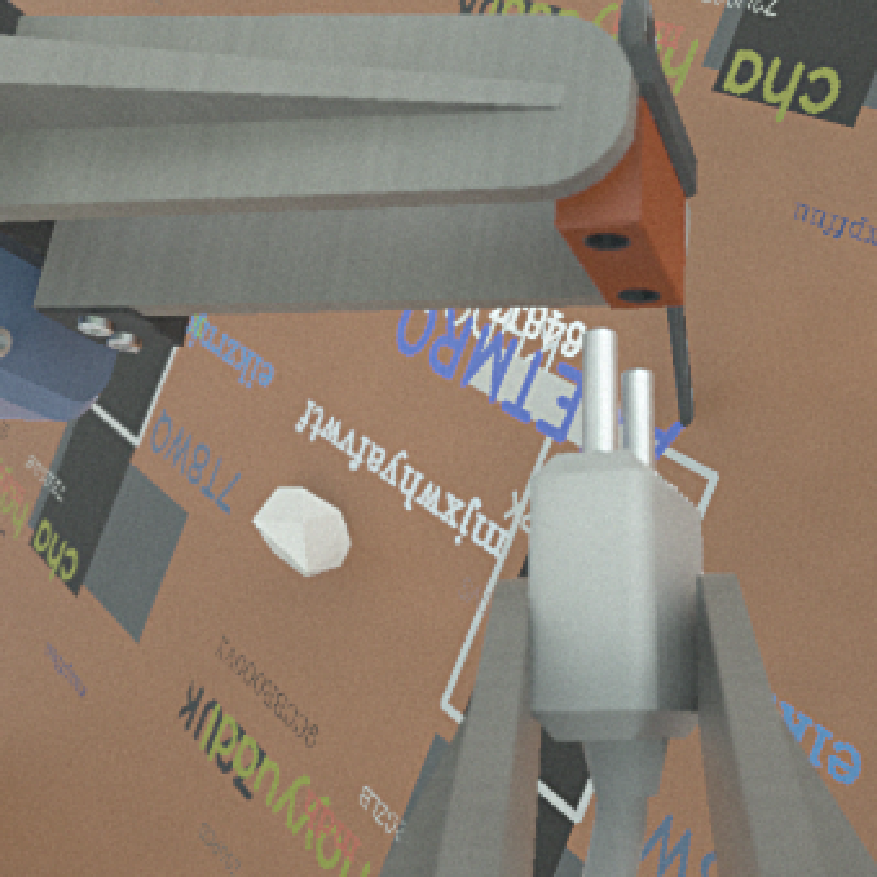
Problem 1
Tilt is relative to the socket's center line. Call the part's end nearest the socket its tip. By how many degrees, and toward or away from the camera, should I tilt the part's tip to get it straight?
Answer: 2 degrees, away from the camera.
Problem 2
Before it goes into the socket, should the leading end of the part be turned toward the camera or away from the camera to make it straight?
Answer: away
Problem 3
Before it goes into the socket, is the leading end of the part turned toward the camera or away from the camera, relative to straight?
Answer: toward
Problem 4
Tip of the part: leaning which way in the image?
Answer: Left
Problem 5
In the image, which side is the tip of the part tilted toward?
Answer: Left
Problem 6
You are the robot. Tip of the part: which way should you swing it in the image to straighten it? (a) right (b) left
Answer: a
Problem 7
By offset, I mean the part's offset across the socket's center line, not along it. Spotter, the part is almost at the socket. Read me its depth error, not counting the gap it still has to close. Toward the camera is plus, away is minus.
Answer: -4 mm
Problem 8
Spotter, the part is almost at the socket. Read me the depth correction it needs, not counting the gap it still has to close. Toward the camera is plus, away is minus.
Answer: +4 mm
